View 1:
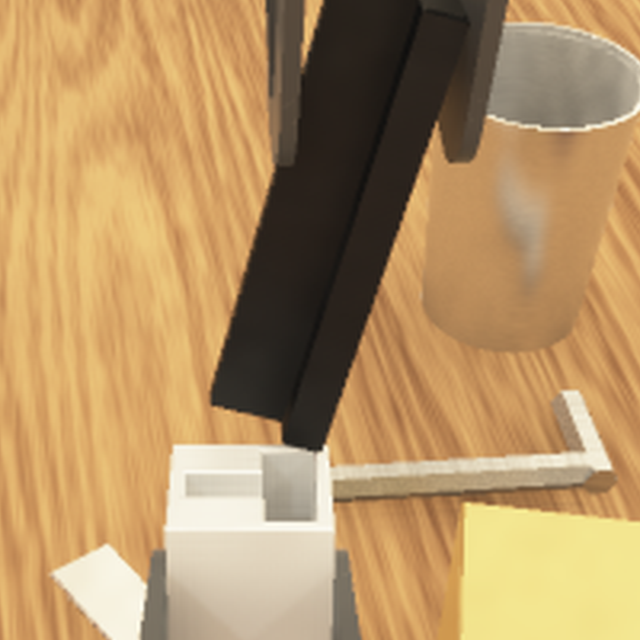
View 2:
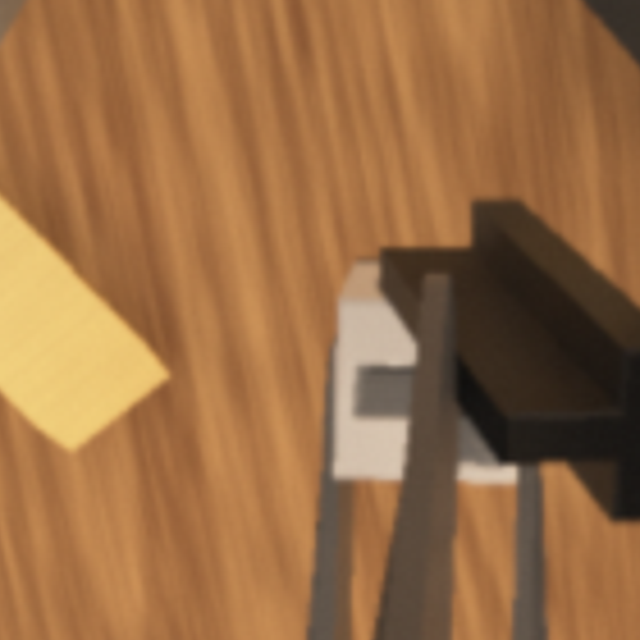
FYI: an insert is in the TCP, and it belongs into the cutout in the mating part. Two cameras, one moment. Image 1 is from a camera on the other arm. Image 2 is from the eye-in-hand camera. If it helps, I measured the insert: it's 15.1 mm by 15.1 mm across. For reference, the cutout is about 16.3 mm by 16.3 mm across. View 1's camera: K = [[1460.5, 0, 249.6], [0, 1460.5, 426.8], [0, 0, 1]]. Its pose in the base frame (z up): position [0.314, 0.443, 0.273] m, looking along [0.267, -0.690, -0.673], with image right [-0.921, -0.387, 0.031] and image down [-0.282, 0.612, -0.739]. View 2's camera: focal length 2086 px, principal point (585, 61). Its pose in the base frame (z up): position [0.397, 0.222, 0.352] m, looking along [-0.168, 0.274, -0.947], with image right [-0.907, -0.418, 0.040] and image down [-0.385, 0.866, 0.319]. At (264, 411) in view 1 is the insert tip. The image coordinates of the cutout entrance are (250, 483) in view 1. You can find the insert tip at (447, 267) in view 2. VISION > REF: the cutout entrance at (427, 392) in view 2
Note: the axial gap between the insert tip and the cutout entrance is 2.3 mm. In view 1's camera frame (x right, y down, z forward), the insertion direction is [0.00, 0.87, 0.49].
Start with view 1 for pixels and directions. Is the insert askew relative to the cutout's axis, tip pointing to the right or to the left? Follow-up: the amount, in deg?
14.8° left
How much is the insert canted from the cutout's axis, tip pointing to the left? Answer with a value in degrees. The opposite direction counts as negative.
14.8
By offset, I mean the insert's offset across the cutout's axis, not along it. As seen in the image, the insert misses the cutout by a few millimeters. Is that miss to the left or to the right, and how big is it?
To the right, 1.9 mm
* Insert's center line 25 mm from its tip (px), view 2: (500, 330)
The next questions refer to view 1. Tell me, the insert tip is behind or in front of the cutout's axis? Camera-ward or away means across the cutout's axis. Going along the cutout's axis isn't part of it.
Behind
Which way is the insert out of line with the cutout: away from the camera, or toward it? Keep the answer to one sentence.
It is out of line away from the camera.
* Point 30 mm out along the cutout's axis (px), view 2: (408, 472)
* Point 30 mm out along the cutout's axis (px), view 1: (250, 257)
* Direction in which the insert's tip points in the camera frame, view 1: [-0.25, 0.82, 0.52]
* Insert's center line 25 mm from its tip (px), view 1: (318, 242)
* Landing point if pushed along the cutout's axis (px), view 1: (264, 426)
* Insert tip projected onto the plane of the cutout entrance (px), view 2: (448, 262)
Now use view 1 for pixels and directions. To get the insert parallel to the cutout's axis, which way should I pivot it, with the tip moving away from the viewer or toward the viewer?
Toward
